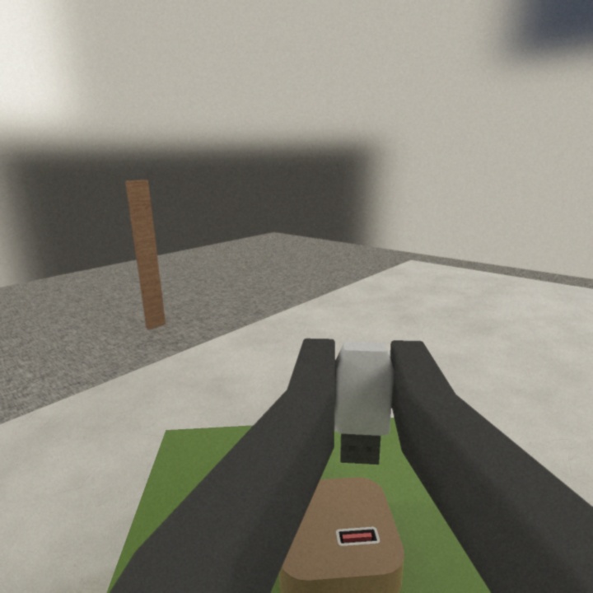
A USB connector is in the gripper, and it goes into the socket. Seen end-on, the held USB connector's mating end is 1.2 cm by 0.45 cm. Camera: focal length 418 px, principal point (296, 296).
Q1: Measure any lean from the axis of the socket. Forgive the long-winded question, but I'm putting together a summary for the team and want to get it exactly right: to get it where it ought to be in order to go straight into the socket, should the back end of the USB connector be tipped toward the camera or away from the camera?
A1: Toward

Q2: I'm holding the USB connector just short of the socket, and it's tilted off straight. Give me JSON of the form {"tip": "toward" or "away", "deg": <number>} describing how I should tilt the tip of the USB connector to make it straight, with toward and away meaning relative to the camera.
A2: {"tip": "away", "deg": 2}

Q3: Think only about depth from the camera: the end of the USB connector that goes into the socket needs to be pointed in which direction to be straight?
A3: Away from the camera

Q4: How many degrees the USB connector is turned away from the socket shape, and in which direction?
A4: 9° clockwise

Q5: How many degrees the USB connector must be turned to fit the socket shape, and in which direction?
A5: 9° counterclockwise

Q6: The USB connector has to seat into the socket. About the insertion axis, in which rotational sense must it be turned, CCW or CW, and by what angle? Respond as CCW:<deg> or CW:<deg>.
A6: CCW:9

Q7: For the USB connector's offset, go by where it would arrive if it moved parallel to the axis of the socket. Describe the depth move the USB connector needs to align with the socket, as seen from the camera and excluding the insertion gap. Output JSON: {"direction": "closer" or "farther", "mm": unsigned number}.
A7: {"direction": "closer", "mm": 2.2}
